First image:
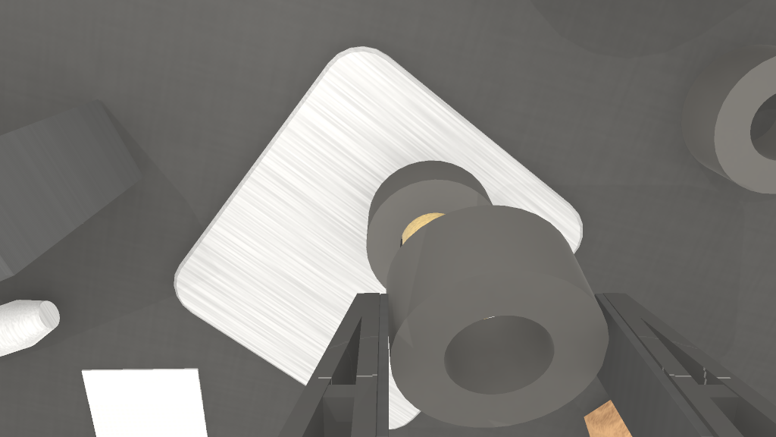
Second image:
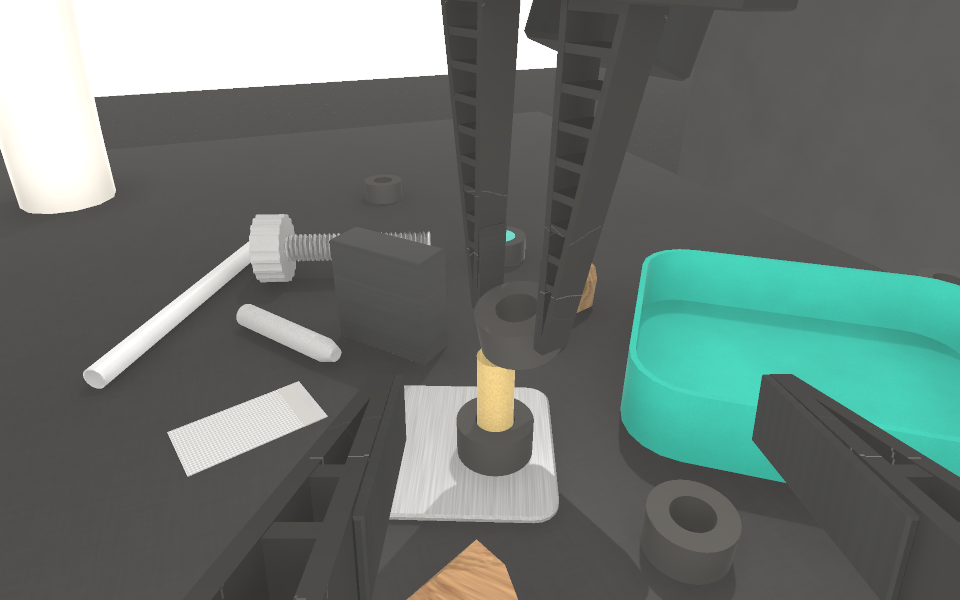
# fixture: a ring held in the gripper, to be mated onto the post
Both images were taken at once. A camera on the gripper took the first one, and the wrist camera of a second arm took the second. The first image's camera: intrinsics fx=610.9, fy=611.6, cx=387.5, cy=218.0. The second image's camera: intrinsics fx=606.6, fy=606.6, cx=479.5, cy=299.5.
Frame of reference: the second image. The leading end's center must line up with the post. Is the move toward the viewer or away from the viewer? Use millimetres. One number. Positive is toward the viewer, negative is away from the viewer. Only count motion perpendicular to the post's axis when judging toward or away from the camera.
+2
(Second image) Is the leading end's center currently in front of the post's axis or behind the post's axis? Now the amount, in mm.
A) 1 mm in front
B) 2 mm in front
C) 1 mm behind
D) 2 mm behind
D
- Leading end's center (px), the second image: x=522, y=340
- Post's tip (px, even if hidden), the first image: x=447, y=312
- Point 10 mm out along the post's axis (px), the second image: x=496, y=330
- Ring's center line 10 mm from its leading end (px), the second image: x=518, y=318
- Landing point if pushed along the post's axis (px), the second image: x=521, y=353
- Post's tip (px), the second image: x=496, y=355
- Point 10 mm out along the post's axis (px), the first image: x=453, y=347
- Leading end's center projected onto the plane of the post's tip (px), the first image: x=475, y=268
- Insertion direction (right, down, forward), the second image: [0.00, 0.87, 0.49]
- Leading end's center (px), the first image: x=480, y=284
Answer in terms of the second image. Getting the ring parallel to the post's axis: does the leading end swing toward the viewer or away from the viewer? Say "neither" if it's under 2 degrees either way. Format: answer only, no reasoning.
Toward
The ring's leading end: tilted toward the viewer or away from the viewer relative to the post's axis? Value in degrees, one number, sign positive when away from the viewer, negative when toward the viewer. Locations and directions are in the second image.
+10
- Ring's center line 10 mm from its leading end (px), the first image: x=492, y=331
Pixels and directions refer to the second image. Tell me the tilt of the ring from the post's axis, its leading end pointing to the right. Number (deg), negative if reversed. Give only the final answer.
+8
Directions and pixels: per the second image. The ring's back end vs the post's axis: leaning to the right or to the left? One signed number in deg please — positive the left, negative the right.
+8
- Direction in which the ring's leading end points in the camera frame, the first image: [-0.04, -0.55, 0.83]
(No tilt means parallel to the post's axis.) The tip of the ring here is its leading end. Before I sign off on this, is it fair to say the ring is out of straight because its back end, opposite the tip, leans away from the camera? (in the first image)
Yes
